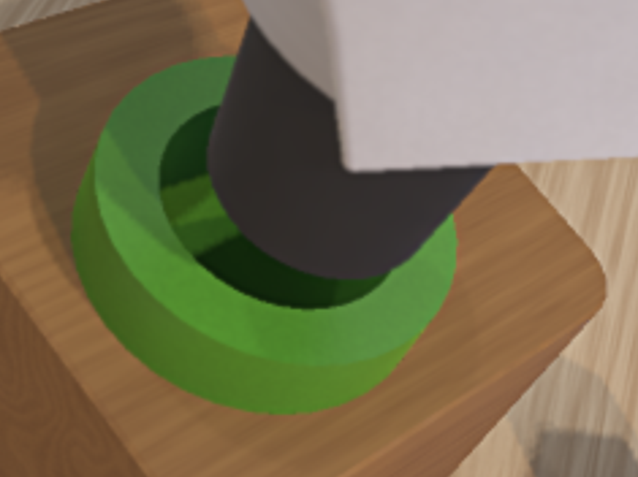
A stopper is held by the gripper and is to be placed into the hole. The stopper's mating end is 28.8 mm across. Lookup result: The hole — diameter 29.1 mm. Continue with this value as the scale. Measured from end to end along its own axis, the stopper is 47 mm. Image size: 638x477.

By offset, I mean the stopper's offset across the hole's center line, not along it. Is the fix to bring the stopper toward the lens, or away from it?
Away from the lens, 6.0 mm.
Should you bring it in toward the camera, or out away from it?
Out away from it
